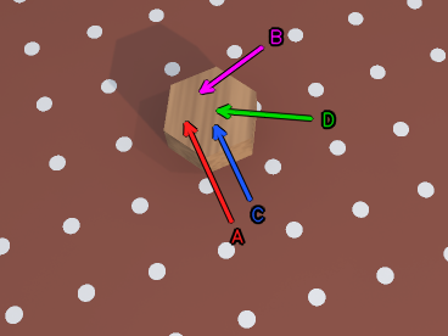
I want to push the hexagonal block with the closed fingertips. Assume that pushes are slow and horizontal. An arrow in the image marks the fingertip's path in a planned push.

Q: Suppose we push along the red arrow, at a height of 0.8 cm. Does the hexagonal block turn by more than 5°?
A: Yes
